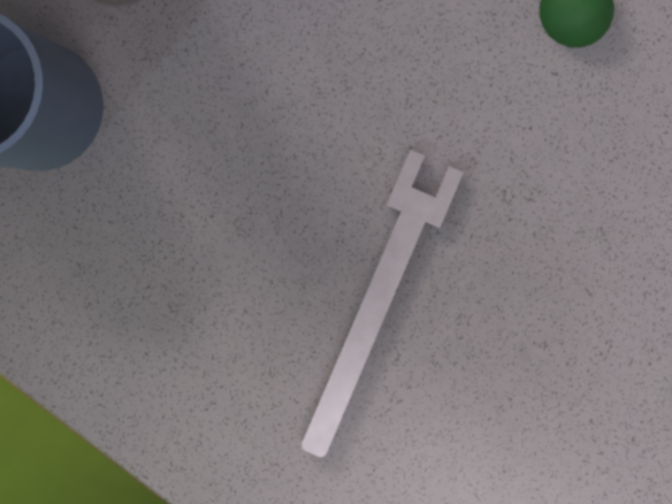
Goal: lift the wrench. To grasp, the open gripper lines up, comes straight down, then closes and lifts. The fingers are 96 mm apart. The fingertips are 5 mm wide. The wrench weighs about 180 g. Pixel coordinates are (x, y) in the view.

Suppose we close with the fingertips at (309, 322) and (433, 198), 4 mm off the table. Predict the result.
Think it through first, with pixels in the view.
Way in: a finger hits the wrench at (431, 195).
Answer: A finger hits the wrench on the way in.
